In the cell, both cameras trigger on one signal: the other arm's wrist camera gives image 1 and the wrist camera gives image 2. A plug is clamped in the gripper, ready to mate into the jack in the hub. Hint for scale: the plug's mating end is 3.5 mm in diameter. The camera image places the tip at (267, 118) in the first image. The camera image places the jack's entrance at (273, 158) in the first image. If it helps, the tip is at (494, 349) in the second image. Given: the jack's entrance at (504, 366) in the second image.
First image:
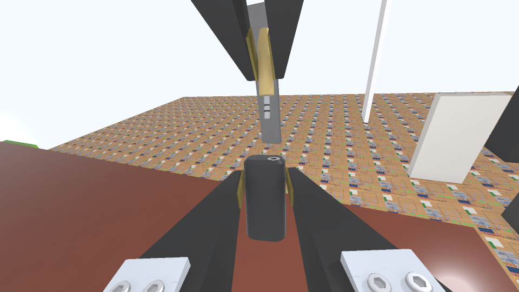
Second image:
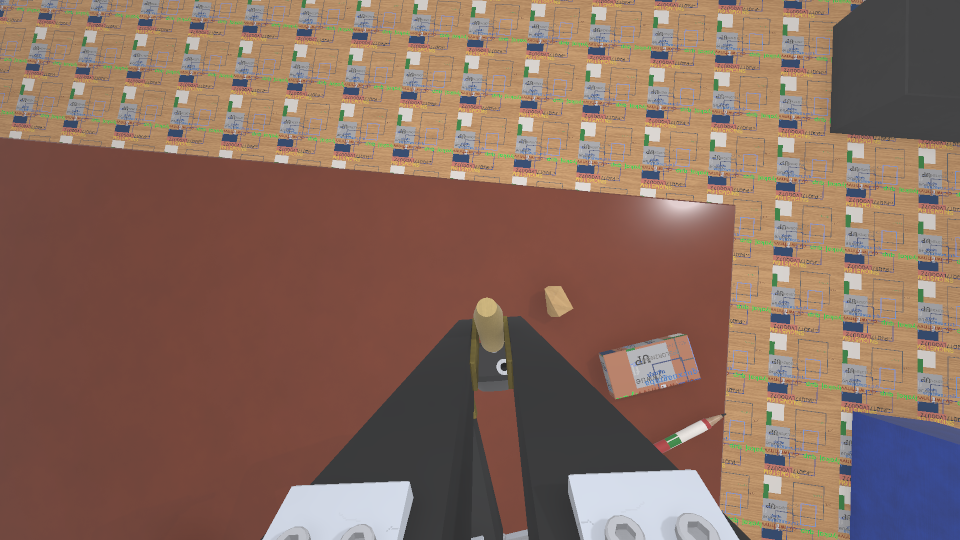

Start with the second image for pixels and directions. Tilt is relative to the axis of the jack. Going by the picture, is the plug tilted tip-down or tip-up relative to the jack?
tip-down
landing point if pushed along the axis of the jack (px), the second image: (495, 359)
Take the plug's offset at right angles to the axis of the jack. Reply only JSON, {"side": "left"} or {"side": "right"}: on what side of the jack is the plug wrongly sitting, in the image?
{"side": "left"}
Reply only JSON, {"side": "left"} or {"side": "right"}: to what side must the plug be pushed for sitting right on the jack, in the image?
{"side": "right"}
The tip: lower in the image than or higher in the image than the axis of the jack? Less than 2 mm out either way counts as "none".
higher
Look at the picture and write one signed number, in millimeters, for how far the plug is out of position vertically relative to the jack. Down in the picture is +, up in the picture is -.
-4 mm
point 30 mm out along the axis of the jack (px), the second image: (504, 354)
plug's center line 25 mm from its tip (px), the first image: (266, 76)
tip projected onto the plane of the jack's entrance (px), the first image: (268, 157)
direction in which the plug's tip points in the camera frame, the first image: [0.03, 0.99, 0.13]
